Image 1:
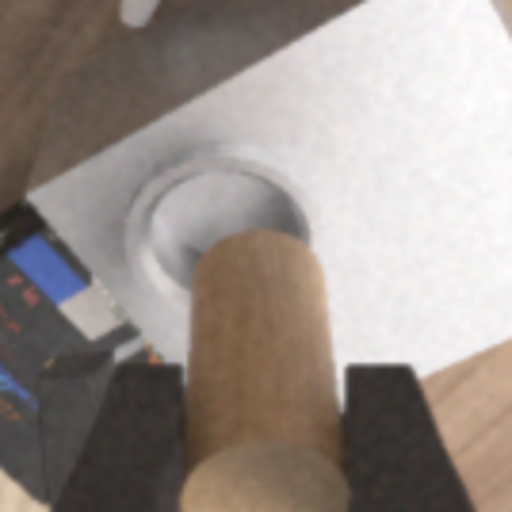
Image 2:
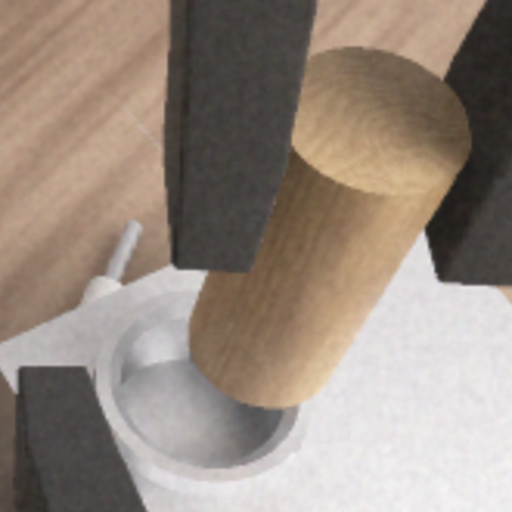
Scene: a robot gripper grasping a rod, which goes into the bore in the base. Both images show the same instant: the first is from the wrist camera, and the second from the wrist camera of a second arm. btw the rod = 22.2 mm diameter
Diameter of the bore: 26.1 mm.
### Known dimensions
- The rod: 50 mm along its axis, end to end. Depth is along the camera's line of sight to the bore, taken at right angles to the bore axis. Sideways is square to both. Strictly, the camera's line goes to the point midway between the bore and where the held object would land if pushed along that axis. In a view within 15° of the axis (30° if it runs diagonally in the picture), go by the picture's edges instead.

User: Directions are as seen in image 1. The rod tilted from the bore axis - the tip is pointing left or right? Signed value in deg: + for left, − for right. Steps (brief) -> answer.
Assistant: Tip at (258, 286)
30 mm back along its center line: (262, 406)
If it were straight, that would be at (258, 407)
The difference has a component of 4.8 px right
At about 6.94 px/mm, that's 4.8 / 6.94 = 0.7 mm
Its back end leans asin(0.7 / 30) = 1° that way, so its tip points left
=> 1
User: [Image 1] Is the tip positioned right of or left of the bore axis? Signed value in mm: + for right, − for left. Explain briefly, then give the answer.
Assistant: Tip at (258, 286), bore at (224, 244)
Gap along the axis ≈ 12.7 mm
Pushed straight in, it lands at (259, 244)
Its miss has a component of 34.4 px right
Scale that way ≈ 5.82 px/mm
Offset = 34.4 / 5.82 = 5.9 mm
=> 5.9
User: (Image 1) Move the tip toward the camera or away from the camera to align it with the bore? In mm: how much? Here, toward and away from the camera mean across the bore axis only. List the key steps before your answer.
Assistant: Image 1: tip at (258, 286), bore at (224, 244)
Image 2: tip at (261, 341), bore at (204, 381)
Let g be the gap along the axis, d the offset away from image 1's camera, and s the offset to the right in image 1
s ≈ 5.9 mm
In image 1 it looks 6.6 mm out along the axis: 0.55 g + 0.83 d - 0.02 s = 6.6
In image 2 it looks 8.6 mm out along the axis: 0.52 g - 0.8 d + 0.29 s = 8.6
Solving: g = 12.7 mm, d = -0.3 mm
=> away, 0.3 mm
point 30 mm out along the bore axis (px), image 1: (219, 353)
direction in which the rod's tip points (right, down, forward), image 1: [-0.02, -0.60, 0.80]
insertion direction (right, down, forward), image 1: [0.00, -0.61, 0.80]
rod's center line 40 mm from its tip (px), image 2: (347, 170)
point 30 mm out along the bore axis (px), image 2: (248, 275)
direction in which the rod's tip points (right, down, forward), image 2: [-0.04, 0.53, 0.85]
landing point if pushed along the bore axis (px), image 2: (242, 383)
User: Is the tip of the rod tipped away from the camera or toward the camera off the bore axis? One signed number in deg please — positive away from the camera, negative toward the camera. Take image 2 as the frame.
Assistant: -1
